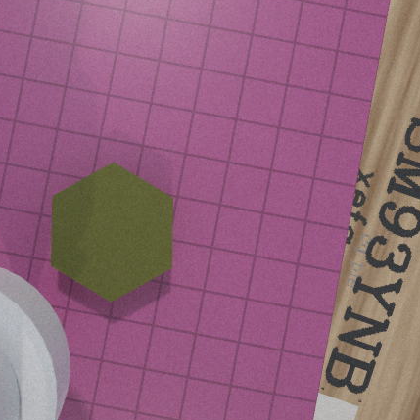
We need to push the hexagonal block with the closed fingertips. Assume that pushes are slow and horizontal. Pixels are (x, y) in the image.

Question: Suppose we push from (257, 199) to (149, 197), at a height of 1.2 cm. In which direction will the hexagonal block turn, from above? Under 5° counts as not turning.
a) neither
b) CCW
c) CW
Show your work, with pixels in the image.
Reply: In the image, it goes mostly left.
The center of mass is at (113, 230).
The push's line passes above the center of mass.
Pushing left, above the center of mass, turns it counterclockwise.
Answer: b
